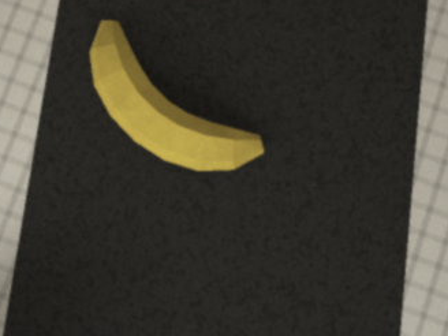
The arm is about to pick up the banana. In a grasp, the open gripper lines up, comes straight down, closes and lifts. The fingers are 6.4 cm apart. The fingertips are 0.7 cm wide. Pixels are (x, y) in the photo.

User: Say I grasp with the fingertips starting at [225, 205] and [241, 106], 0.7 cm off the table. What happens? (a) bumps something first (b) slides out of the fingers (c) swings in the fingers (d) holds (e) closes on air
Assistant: d
